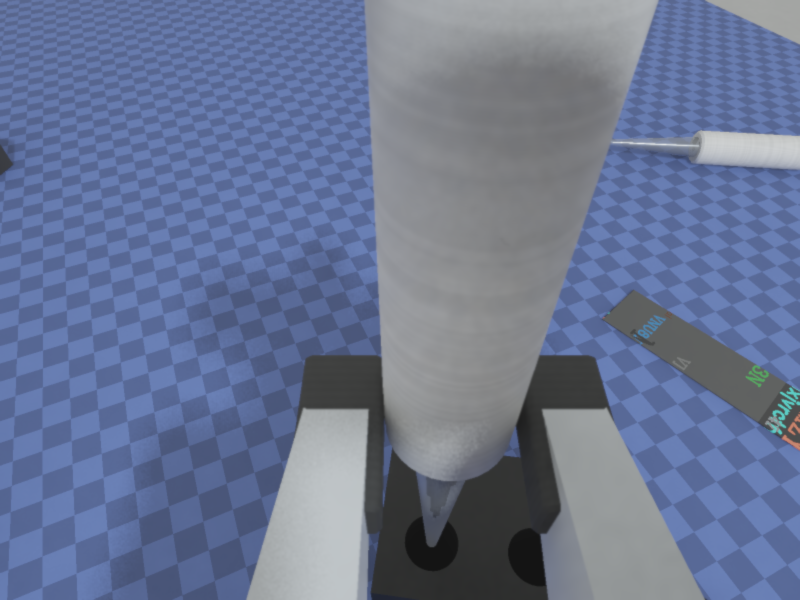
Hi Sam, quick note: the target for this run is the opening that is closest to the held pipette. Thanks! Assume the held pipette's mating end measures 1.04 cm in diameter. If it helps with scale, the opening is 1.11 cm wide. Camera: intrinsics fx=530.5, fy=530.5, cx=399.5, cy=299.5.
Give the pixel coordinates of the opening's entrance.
(431, 542)

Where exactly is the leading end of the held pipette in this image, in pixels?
(431, 541)

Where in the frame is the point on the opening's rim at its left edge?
(405, 536)

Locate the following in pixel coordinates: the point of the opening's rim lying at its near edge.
(427, 570)

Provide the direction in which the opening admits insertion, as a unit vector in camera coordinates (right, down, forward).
[0.00, 0.66, 0.75]

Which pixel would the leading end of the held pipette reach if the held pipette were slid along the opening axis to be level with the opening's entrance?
(431, 542)

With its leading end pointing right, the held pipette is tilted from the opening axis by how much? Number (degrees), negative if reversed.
0

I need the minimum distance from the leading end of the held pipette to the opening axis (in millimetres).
0.0
